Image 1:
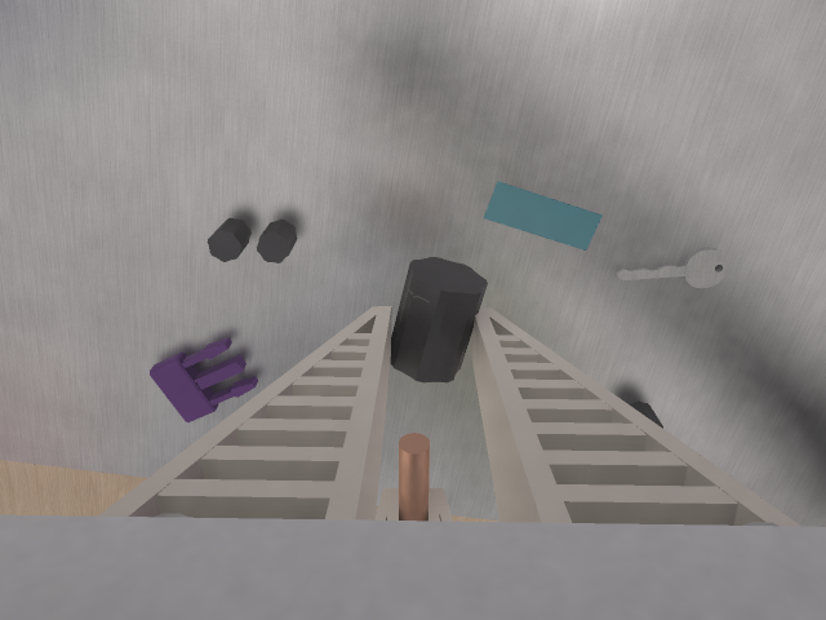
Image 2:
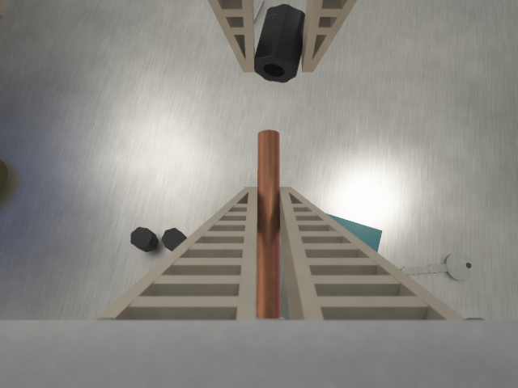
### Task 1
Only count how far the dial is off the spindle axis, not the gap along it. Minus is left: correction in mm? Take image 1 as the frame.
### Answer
-1.7 mm
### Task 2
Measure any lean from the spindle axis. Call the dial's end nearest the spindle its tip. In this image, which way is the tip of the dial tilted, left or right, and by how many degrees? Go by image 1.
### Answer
Left, 13 degrees
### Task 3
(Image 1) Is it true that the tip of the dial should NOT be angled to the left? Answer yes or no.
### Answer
yes
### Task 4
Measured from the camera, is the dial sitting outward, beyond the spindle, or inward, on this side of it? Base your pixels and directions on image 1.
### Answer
Inward
